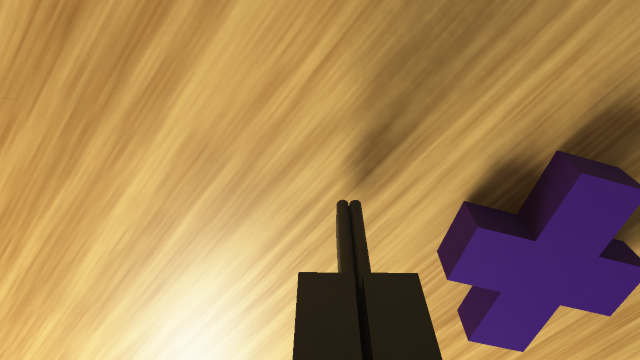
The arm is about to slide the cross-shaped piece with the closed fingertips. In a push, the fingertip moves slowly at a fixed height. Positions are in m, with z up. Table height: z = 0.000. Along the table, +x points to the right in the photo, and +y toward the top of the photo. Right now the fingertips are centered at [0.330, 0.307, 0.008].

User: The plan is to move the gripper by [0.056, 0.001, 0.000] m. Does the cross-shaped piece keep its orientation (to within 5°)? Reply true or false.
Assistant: false

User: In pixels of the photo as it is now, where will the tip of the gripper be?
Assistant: [512, 215]

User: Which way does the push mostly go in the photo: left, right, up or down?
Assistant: right

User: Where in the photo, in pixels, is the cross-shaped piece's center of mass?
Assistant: [538, 259]
